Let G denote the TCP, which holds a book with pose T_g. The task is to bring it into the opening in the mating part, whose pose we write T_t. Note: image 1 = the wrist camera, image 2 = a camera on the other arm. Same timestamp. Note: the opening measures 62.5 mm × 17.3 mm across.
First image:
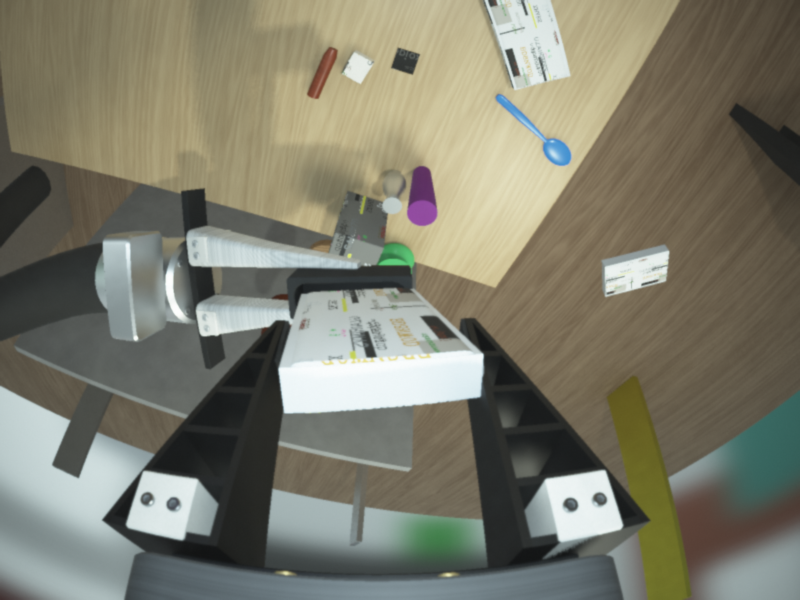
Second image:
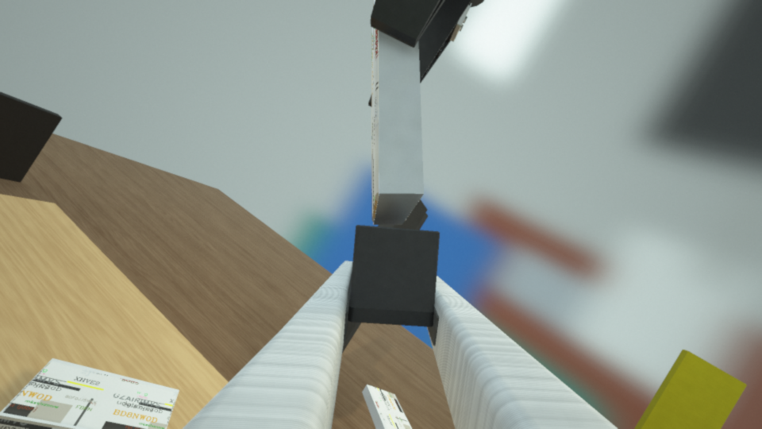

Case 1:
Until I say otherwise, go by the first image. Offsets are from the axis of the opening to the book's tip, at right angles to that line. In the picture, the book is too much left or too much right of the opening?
Too much right
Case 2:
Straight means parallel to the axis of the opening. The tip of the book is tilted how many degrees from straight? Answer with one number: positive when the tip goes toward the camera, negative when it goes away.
-7°
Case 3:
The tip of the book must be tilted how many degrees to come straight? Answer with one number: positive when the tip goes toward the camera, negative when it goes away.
+7°
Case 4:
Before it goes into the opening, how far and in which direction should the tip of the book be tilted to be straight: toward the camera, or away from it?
7° toward the camera
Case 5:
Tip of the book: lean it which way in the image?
Right
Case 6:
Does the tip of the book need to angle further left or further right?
Further right
